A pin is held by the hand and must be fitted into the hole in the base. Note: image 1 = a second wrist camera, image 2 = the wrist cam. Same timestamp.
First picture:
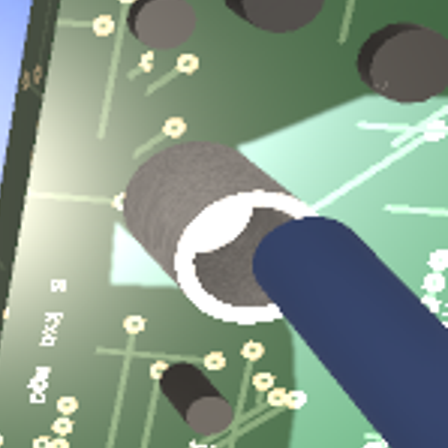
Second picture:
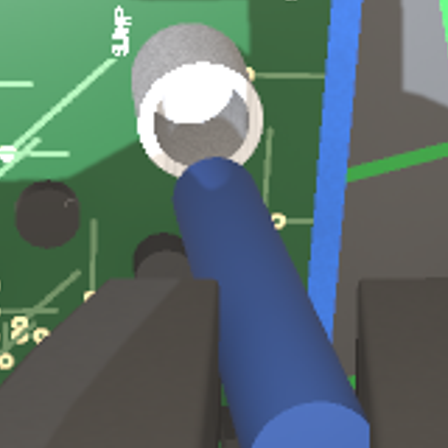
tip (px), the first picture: (307, 260)
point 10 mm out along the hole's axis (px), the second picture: (212, 159)
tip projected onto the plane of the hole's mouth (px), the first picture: (256, 216)
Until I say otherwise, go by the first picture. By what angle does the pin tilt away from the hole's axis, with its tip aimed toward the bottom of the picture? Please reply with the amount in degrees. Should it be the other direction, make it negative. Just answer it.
-6
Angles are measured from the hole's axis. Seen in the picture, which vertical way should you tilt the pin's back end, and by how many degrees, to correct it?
Up, 6°
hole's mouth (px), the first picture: (253, 257)
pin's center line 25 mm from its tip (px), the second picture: (250, 293)
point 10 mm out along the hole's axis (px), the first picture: (304, 305)
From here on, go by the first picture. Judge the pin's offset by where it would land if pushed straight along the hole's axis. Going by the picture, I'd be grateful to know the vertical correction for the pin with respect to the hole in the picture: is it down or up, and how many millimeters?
Down, 3.8 mm
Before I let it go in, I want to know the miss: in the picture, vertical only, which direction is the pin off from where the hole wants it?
Up
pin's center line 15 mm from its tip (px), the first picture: (395, 359)
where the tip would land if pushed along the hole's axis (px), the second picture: (204, 159)
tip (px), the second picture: (215, 198)
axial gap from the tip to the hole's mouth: 9.9 mm
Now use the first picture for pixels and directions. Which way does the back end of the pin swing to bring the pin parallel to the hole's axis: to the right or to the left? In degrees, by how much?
0°
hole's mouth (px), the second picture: (201, 122)
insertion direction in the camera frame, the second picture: [-0.18, -0.34, 0.92]
